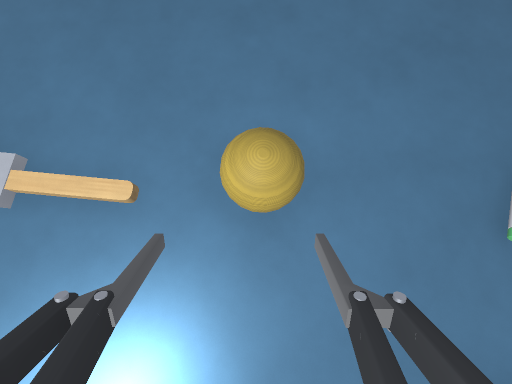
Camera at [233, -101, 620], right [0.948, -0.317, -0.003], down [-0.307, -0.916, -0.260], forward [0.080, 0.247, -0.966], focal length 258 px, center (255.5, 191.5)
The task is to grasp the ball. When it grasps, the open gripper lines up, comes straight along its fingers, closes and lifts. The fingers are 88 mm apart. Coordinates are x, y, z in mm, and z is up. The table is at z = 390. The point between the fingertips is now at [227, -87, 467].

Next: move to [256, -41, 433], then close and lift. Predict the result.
It's held firmly, and lifts cleanly.

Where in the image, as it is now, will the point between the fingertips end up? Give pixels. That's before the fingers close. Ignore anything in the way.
[259, 174]

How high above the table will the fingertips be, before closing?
43 mm

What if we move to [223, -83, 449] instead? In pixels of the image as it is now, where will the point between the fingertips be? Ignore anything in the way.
[234, 239]

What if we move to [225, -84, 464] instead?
[234, 238]

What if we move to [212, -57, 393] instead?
[218, 220]
